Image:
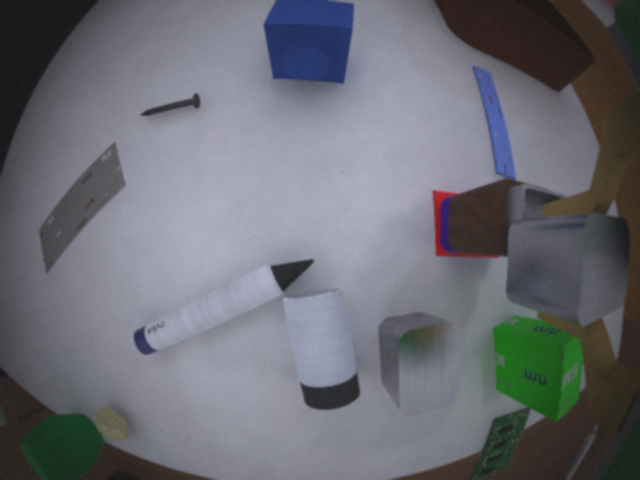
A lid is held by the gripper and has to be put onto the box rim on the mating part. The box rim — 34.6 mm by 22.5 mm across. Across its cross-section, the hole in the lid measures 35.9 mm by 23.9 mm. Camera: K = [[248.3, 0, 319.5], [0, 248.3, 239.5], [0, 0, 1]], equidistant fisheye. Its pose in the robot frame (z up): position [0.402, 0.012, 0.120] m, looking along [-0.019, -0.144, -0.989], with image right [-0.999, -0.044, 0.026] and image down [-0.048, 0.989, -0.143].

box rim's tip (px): (548, 218)
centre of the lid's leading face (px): (542, 260)
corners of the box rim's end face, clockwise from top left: (520, 182), (568, 196), (569, 249), (521, 246)
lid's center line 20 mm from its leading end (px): (584, 264)
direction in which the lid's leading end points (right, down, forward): [0.00, 0.00, 1.00]

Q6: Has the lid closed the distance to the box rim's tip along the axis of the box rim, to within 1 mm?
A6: yes
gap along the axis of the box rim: 0.9 mm
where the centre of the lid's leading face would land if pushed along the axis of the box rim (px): (540, 260)
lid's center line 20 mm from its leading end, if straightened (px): (585, 263)

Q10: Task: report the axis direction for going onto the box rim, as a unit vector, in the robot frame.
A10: [0.00, -0.14, -0.99]

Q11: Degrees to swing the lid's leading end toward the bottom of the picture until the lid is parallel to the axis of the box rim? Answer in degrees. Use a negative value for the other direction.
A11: 0

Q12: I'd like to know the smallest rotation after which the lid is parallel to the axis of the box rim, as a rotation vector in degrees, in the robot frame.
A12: [0, -1, 0]

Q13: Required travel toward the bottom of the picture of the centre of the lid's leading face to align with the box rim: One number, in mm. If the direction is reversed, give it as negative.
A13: -15.4

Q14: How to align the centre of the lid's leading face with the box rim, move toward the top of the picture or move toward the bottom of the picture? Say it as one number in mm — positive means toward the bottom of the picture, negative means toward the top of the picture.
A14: -15.4

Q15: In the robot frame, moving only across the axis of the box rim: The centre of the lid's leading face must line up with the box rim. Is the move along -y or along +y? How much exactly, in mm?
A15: -y, 15.6 mm

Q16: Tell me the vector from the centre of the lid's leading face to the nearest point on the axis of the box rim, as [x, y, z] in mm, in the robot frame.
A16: [-5.2, -15.6, 2.2]

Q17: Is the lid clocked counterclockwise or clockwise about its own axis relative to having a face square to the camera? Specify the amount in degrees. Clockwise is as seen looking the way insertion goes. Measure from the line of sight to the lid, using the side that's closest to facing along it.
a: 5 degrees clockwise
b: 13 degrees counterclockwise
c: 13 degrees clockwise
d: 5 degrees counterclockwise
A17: d

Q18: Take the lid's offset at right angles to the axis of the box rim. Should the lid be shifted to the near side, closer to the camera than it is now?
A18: No

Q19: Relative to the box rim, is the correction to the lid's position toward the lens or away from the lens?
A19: Away from the lens

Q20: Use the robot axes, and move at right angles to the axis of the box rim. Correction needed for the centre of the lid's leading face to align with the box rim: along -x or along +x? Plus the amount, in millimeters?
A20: -x, 5.2 mm

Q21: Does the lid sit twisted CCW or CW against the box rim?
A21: It sits twisted 3° CCW.
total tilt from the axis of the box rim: 1 degree
